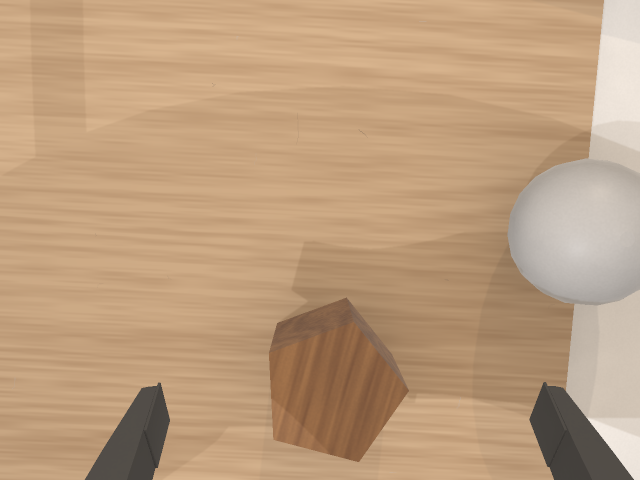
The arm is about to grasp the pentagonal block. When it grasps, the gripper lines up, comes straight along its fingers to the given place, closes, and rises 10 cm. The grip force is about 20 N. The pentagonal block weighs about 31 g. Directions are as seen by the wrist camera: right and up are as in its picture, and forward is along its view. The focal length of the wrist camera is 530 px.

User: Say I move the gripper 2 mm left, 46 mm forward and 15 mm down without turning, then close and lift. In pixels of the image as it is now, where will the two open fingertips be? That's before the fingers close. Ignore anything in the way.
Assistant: (199, 403) and (477, 403)

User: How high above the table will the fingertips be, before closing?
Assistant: 19 mm

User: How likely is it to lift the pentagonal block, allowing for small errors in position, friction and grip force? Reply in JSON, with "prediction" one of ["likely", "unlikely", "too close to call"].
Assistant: {"prediction": "likely"}

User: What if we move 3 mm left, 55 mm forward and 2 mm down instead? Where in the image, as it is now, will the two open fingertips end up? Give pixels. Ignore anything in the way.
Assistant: (201, 360) and (467, 360)

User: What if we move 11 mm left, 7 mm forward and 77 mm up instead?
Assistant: (133, 116) and (486, 118)
